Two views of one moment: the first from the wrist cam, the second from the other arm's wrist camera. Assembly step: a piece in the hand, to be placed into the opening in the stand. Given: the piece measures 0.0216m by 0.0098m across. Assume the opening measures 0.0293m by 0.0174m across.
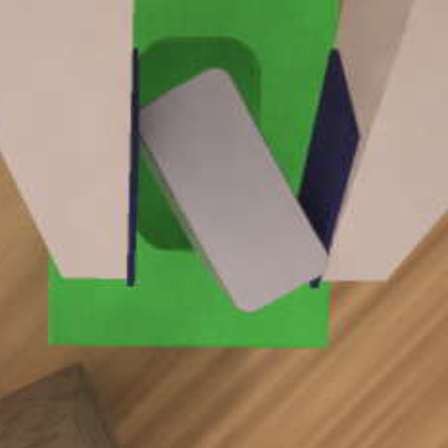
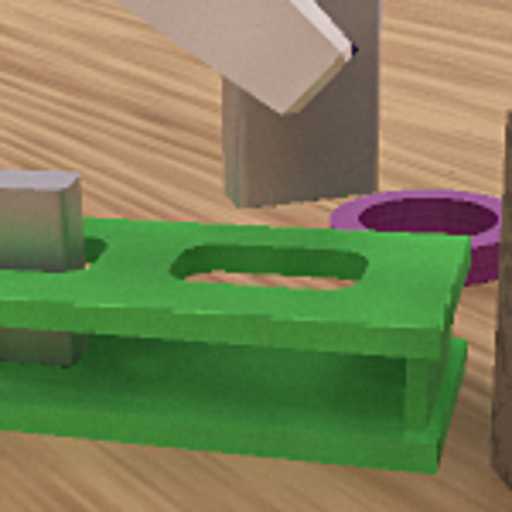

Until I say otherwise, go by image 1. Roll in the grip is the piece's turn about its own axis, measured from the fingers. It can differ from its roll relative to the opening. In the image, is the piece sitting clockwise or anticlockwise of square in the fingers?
anticlockwise

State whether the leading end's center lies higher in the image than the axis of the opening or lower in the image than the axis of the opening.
Lower

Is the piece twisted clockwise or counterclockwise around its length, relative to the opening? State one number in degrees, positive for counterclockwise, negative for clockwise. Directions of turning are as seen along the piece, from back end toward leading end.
30

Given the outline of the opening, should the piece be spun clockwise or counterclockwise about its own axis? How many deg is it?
30° clockwise

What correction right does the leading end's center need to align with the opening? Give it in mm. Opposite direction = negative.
0.2

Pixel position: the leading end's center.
(202, 183)

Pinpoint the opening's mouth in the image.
(196, 145)

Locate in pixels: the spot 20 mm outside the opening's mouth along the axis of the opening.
(210, 142)

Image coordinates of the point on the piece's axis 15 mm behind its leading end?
(215, 187)

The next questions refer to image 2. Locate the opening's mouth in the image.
(268, 265)

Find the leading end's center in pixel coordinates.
(300, 192)

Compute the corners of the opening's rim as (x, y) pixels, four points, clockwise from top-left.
(189, 242), (374, 252), (355, 291), (159, 279)

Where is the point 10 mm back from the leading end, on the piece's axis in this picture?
(300, 127)

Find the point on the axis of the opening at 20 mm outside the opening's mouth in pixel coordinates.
(266, 138)

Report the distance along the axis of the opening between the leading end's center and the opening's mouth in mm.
12.0 mm

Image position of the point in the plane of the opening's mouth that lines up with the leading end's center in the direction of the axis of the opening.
(300, 267)

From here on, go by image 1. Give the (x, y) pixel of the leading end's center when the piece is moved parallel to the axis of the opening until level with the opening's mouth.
(194, 181)
